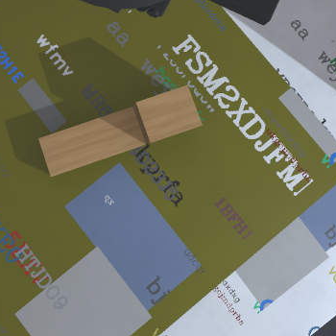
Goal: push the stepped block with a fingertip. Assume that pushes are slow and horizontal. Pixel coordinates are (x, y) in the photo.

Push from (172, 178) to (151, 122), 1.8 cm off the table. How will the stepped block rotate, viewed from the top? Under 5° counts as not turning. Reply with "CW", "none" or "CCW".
CCW
